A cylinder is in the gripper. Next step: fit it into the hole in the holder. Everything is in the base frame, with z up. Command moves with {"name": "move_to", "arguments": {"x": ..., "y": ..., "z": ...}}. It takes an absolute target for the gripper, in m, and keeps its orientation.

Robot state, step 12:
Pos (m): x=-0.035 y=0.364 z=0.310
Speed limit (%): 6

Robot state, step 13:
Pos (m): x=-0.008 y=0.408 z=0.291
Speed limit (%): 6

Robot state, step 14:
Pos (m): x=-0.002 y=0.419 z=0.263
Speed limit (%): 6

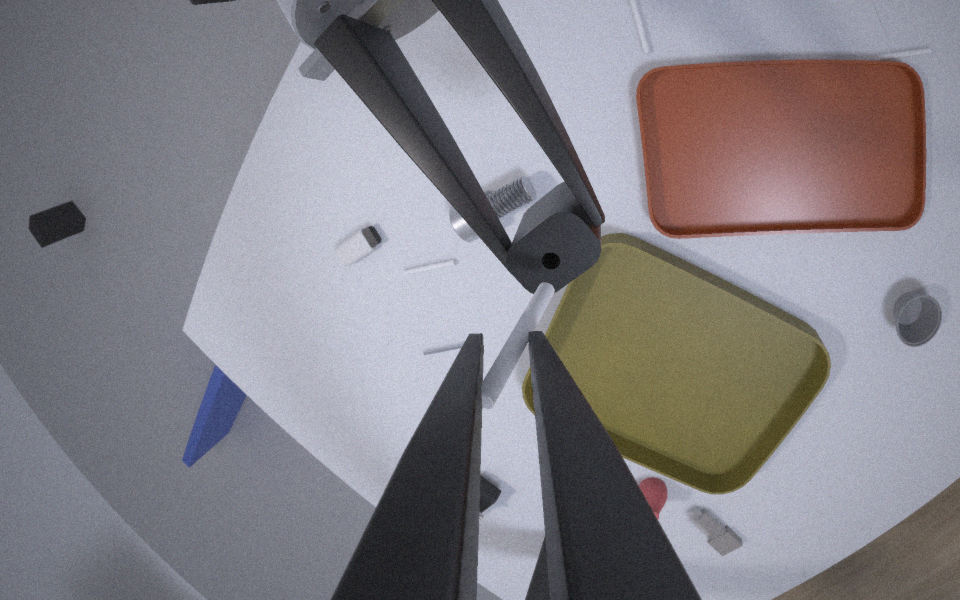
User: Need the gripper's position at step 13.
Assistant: x=-0.008 y=0.408 z=0.291
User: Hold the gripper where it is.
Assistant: {"name": "move_to", "arguments": {"x": -0.002, "y": 0.419, "z": 0.263}}
